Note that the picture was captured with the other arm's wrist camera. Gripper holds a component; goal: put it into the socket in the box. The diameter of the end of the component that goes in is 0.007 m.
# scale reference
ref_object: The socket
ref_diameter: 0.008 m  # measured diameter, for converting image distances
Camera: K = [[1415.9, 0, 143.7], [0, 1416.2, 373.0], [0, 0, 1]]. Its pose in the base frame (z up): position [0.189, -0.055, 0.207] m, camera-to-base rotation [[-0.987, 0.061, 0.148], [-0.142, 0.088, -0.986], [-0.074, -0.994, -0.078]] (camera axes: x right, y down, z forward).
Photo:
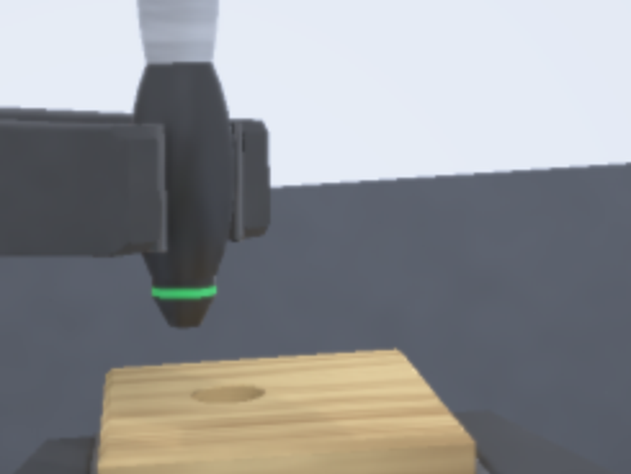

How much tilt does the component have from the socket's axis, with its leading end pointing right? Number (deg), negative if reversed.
-2

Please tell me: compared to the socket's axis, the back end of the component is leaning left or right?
right

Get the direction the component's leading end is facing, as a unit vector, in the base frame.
[0.06, -0.11, -0.99]

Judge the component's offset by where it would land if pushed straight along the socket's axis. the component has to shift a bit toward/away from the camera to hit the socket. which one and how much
away, 2.0 mm

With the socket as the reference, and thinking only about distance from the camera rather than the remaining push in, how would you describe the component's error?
Closer to the camera than the target

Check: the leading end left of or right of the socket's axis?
left

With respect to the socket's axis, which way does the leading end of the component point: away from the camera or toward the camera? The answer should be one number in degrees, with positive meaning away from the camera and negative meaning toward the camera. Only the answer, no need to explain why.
-3

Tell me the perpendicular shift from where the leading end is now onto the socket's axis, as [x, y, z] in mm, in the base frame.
[-4.1, -2.4, 0.3]

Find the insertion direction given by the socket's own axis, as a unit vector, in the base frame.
[0.03, -0.16, -0.99]

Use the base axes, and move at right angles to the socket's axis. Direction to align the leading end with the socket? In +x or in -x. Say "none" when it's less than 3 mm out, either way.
-x

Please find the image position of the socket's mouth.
[227, 393]

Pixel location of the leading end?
[184, 325]

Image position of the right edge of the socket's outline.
[263, 391]

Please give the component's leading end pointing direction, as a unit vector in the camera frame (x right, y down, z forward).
[0.03, 0.98, 0.19]

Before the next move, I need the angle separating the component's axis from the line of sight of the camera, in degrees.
81 deg

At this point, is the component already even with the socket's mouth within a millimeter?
no

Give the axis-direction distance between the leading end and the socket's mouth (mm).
8.5 mm

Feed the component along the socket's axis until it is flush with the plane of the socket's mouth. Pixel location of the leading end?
[189, 400]
